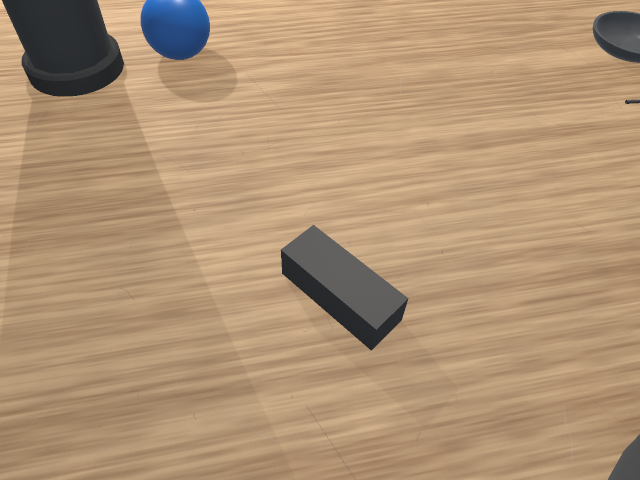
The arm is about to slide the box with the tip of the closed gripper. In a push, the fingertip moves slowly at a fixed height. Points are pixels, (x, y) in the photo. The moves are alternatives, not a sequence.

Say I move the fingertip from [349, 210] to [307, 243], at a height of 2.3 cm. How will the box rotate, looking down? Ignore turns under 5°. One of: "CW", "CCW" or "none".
CCW

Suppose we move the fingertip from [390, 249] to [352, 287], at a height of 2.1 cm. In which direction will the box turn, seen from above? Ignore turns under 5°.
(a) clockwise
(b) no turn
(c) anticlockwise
a

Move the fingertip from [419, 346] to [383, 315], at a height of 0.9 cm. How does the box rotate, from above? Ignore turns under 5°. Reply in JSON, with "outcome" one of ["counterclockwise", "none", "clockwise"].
{"outcome": "none"}

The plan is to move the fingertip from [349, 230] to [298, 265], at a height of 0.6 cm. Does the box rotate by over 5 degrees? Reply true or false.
true

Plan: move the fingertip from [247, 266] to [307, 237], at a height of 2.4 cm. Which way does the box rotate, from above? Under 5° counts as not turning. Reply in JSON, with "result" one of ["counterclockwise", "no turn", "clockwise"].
{"result": "clockwise"}

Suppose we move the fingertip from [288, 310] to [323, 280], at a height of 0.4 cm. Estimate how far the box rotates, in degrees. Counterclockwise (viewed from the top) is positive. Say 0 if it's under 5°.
-26

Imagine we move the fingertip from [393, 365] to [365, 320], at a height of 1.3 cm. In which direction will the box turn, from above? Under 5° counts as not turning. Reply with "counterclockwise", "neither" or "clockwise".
neither

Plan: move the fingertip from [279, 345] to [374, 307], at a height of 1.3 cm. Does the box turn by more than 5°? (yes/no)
yes

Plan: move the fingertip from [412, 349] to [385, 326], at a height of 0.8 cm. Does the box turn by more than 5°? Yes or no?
No

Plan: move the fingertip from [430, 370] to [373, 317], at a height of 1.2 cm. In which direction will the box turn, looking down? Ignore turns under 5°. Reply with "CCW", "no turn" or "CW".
no turn
